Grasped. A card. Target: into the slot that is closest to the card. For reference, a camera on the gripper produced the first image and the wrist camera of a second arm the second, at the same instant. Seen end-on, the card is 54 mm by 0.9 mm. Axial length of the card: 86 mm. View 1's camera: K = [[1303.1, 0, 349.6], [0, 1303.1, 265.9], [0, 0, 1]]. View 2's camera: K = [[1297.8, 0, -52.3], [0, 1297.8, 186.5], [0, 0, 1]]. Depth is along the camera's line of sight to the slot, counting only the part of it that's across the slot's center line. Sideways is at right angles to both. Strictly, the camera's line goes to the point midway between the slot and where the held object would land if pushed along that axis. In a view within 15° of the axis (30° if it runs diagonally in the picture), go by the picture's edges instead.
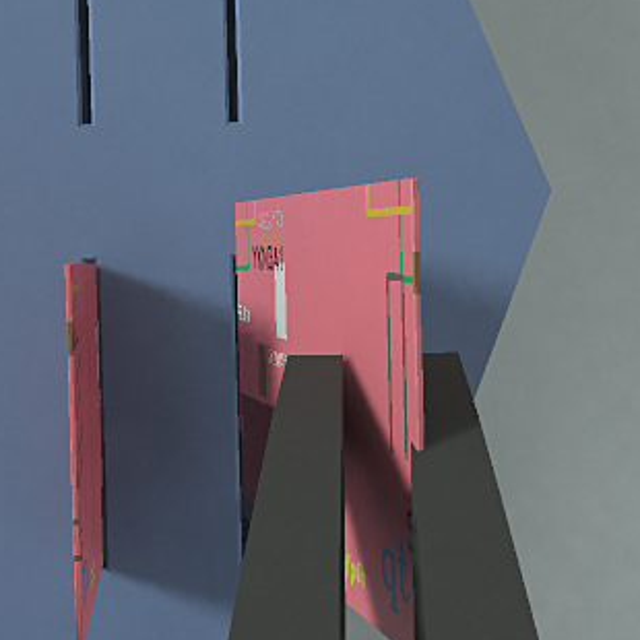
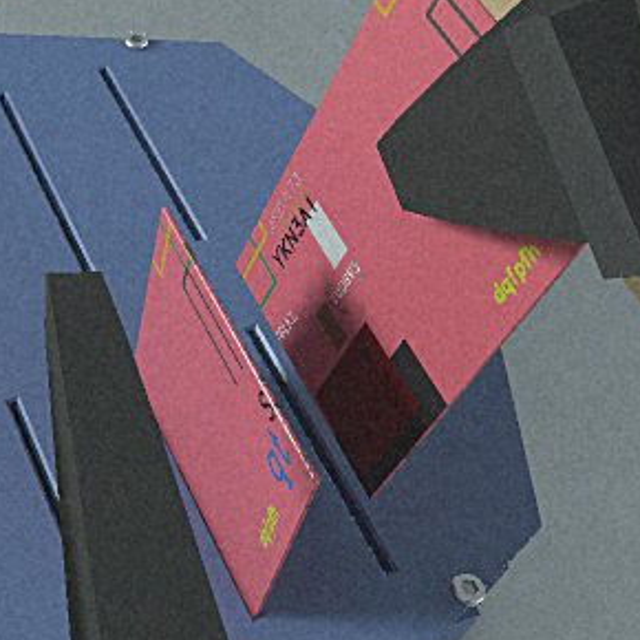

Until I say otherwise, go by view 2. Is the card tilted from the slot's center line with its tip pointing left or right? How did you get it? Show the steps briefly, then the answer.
Tip at (299, 374)
30 mm back along its center line: (361, 280)
If it were straight, that would be at (333, 284)
The difference has a component of 24.0 px right
At about 6.02 px/mm, that's 24.0 / 6.02 = 4.0 mm
Its back end leans asin(4.0 / 30) = 8° that way, so its tip points left
Final answer: Left

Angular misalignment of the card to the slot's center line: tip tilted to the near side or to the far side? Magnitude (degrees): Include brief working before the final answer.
Tip at (299, 374)
30 mm back along its center line: (361, 280)
If it were straight, that would be at (333, 284)
The difference has a component of 15.6 px to the far side
At about 4.53 px/mm, that's 15.6 / 4.53 = 3.4 mm
Its back end leans asin(3.4 / 30) = 7° that way, so its tip points to the near side
Final answer: 7 degrees to the near side

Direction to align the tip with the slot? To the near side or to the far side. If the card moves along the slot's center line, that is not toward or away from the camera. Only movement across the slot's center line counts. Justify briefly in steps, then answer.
Tip at (299, 374), slot at (316, 441)
Gap along the axis ≈ 9.9 mm
Pushed straight in, it lands at (290, 400)
Its miss has a component of 27.7 px to the far side
Scale that way ≈ 4.35 px/mm
Offset = 27.7 / 4.35 = 6.4 mm
Final answer: Near side
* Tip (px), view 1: (241, 359)
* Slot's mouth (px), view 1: (242, 409)
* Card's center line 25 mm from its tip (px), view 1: (278, 372)
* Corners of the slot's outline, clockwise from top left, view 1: (233, 260), (243, 260), (251, 556), (242, 557)
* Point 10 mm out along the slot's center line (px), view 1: (245, 415)
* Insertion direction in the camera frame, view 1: [-0.14, 0.00, 0.99]
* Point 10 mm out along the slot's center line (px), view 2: (327, 416)
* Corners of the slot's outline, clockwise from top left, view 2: (249, 331), (256, 329), (392, 566), (384, 569)
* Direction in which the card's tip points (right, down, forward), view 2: [-0.16, 0.65, 0.74]
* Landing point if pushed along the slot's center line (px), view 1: (238, 355)
